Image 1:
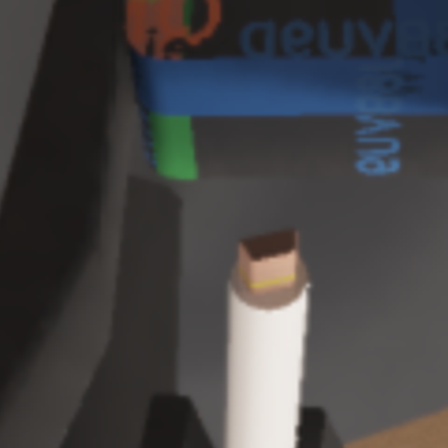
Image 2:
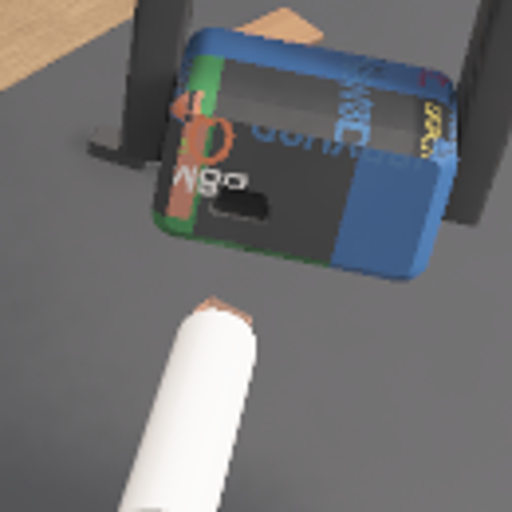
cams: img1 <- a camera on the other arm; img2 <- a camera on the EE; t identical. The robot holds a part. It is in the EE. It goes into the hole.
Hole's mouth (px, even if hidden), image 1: (261, 74)
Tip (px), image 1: (270, 245)
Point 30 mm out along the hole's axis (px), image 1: (274, 272)
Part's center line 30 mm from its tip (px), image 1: (261, 424)
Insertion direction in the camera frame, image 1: [-0.04, -0.70, -0.72]
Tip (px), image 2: (224, 316)
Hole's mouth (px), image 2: (241, 204)
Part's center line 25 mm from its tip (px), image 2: (177, 476)
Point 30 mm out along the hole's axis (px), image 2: (212, 383)
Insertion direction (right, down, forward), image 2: [0.17, -0.57, 0.81]
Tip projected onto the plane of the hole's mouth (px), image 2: (244, 189)
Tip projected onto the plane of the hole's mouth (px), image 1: (260, 92)
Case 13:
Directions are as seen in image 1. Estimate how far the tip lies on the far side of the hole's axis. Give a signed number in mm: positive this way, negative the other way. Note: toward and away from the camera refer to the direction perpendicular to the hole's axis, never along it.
-1.6
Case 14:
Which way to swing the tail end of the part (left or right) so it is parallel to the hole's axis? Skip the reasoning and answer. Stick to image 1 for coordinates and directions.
Right
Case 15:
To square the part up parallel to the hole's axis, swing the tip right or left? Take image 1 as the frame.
Left
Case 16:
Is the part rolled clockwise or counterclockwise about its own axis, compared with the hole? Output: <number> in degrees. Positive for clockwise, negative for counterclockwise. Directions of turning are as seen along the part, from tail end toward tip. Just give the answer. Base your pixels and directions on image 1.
15.9
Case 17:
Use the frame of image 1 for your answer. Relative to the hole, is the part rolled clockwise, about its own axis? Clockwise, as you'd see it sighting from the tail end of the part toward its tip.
Yes
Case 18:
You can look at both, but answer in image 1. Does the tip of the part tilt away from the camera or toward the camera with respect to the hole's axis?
Away
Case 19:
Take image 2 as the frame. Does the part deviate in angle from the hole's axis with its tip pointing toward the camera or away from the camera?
Away
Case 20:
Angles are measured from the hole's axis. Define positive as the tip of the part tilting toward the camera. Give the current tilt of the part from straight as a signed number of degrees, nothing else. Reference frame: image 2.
-4.0
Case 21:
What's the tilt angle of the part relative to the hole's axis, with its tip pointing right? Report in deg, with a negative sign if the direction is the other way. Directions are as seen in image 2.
3.4
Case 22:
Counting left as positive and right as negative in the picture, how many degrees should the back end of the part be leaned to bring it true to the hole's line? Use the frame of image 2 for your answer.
-3.4°
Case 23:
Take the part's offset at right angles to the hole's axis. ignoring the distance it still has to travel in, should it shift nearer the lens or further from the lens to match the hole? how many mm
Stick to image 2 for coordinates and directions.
further from the lens, 1.6 mm
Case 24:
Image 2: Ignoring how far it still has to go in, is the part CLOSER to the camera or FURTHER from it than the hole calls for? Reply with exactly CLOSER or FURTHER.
CLOSER
